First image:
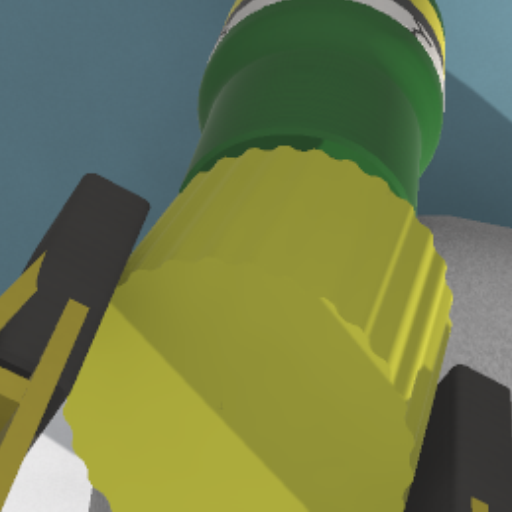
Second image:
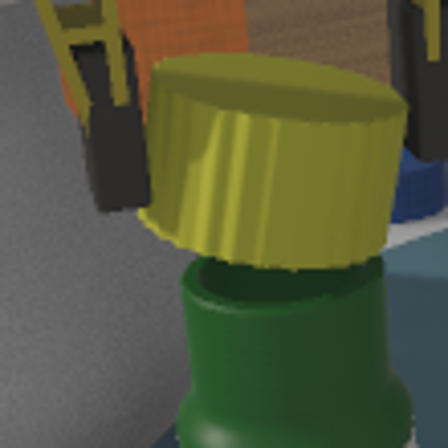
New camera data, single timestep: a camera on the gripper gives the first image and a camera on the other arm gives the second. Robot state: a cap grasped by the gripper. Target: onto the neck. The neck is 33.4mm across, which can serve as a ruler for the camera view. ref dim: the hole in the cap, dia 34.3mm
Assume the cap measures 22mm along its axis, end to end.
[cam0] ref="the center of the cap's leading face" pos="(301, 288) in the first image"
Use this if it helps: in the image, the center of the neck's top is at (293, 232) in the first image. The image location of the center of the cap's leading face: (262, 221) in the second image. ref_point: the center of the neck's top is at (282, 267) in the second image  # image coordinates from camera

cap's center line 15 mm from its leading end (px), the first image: (257, 375)
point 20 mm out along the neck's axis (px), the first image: (265, 356)
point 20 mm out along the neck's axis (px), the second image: (271, 151)
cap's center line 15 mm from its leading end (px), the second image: (274, 131)
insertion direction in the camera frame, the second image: [0.07, 0.92, 0.38]
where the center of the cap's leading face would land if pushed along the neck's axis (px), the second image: (267, 271)
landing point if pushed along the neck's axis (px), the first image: (311, 239)

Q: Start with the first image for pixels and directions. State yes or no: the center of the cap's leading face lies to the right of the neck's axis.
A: yes

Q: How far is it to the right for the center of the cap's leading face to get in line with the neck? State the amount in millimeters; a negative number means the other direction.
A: -2.5

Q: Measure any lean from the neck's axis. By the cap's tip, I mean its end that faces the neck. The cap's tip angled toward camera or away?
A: away

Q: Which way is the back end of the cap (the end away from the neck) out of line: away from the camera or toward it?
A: Toward it

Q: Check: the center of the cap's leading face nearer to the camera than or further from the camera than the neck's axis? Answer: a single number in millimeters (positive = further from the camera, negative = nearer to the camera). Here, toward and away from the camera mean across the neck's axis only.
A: 0.6
